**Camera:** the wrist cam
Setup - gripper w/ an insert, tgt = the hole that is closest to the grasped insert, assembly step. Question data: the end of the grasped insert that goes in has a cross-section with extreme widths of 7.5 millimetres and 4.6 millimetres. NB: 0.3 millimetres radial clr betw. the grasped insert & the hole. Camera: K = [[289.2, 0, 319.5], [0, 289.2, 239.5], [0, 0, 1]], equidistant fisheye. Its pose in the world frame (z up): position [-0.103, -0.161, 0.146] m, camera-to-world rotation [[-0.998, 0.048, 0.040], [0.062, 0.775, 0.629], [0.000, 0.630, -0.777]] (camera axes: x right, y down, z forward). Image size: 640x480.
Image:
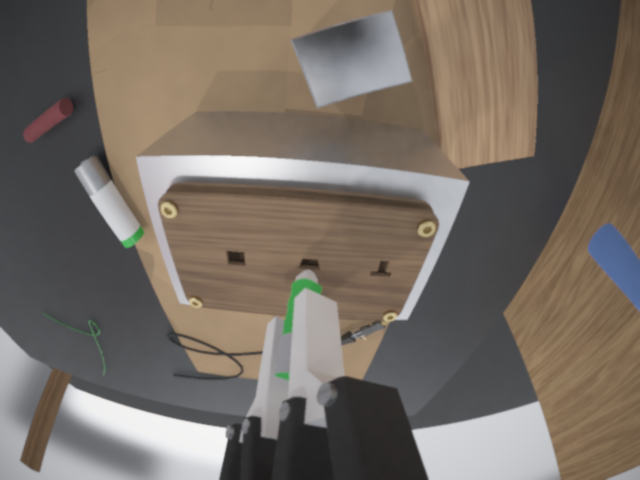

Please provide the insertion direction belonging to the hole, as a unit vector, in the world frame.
[0.00, 0.00, -1.00]
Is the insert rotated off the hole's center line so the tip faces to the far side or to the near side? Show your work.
If it were straight, the insert would be seen about 46° from end-on
It's seen about 54° from end-on
Its back end leans 54 - 46 = 8° to the far side, so its tip points to the near side
=> near side
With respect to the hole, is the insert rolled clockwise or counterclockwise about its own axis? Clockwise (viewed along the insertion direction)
clockwise
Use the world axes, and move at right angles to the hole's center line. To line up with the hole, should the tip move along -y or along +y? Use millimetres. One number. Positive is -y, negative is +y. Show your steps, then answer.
Move right ≈ 0.0 mm, along [-0.99, 0.11, 0.00]
Move to the far side ≈ -1.8 mm, along [0.11, 0.99, 0.00]
y: 0.0 × 0.11 + -1.8 × 0.99 = -1.8 mm
=> +1.8
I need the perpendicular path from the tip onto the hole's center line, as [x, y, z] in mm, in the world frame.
[-0.2, -1.8, 0.0]
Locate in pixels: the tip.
(309, 272)
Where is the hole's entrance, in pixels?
(309, 264)
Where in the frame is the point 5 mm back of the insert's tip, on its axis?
(307, 283)
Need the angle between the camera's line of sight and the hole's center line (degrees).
44
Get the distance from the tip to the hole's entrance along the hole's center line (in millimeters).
2.4
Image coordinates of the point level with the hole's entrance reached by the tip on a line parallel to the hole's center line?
(309, 267)
